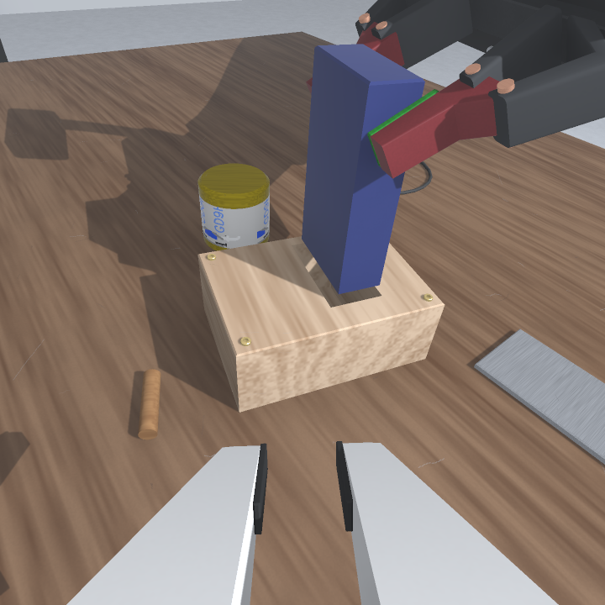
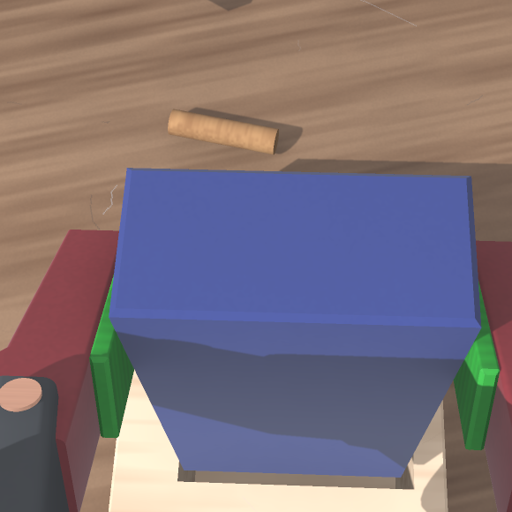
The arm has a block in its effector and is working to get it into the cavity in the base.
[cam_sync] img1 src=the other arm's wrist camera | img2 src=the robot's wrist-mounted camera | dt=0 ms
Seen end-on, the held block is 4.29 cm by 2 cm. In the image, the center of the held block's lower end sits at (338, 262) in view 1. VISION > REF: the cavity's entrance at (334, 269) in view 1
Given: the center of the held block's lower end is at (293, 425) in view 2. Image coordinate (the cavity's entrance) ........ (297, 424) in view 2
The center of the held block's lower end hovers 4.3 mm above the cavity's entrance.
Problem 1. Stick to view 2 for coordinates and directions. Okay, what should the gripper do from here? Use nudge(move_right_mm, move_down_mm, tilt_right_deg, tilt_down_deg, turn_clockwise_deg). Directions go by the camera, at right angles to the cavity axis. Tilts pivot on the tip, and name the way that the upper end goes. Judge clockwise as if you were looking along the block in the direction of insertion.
nudge(0.8, -1.2, 0, 0, 0)
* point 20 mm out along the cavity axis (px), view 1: (338, 233)
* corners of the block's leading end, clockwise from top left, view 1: (303, 241), (337, 235), (376, 285), (339, 294)
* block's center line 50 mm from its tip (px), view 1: (352, 160)
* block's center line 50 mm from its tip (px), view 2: (294, 341)
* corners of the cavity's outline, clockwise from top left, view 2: (186, 363), (410, 370), (414, 489), (177, 481)
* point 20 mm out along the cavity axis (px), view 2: (298, 397)
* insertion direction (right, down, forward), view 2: [0.01, 0.43, 0.90]
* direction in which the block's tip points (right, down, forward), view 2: [0.02, 0.43, 0.90]
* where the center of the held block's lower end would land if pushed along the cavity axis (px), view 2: (293, 430)
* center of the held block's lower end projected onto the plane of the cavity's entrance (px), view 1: (337, 269)
